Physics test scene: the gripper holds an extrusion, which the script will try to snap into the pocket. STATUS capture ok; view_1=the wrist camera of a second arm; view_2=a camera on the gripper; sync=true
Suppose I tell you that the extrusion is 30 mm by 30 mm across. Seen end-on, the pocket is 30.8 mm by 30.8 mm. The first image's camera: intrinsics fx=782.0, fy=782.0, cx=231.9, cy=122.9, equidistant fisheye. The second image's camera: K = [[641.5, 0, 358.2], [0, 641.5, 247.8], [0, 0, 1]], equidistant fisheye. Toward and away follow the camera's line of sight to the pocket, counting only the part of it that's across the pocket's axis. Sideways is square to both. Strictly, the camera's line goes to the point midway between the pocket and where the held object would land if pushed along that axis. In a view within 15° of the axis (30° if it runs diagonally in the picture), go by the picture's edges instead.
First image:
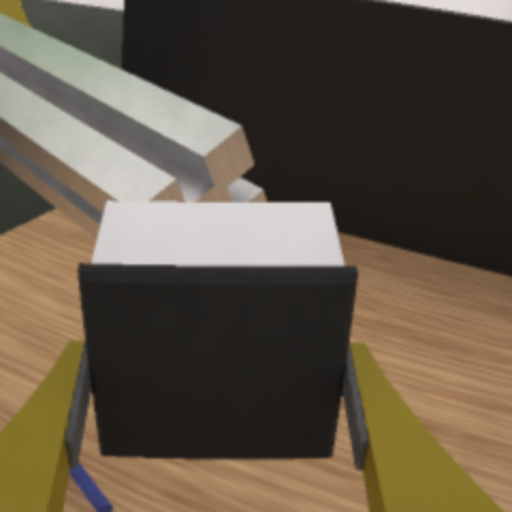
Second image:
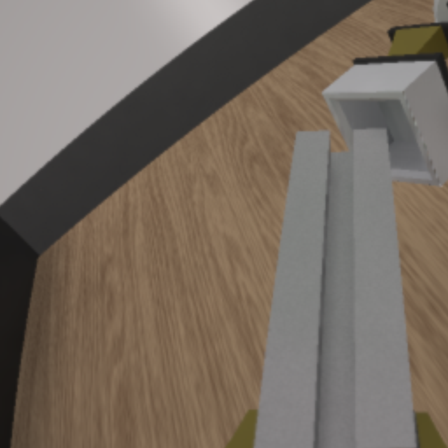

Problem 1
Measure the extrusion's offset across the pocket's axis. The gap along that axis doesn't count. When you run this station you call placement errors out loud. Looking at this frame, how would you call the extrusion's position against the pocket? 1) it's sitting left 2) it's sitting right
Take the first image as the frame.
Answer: 1

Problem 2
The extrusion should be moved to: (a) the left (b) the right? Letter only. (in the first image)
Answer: b

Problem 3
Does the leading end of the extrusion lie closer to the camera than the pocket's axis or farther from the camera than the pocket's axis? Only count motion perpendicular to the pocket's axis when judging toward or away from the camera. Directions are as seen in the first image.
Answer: Closer

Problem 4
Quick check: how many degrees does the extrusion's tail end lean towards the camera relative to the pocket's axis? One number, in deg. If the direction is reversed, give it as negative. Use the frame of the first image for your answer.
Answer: -2.3

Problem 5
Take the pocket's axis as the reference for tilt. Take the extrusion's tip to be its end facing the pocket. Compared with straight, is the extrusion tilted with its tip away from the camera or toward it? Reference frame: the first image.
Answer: It's tilted with its tip toward the camera.

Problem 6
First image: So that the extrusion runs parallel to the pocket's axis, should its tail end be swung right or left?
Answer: Right

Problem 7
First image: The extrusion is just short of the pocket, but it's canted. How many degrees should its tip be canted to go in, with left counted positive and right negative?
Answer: +40.1°

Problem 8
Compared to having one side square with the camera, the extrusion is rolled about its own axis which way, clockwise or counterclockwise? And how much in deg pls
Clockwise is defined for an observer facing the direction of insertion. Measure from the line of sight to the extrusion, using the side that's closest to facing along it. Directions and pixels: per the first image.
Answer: Counterclockwise, 26.2°

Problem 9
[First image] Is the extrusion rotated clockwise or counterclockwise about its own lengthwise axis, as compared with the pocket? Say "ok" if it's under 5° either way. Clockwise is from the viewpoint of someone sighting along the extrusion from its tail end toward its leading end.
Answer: Clockwise

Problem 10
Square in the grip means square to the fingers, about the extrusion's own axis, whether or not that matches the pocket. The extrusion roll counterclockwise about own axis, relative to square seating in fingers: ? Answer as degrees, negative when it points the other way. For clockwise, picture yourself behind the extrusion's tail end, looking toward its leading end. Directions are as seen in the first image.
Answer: 3.7
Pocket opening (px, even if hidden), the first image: (217, 290)
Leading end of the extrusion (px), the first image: (210, 218)
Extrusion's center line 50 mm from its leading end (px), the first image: (90, 143)
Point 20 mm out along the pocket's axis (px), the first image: (218, 235)
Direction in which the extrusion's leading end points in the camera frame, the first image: [0.65, 0.31, -0.69]
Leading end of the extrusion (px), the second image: (343, 168)
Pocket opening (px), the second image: (380, 138)
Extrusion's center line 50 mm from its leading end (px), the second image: (341, 259)
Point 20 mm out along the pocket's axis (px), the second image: (347, 170)
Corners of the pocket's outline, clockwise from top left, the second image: (334, 103), (396, 103), (426, 175), (365, 169)
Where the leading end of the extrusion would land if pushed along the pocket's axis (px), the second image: (380, 132)
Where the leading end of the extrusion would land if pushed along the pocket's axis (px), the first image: (208, 279)
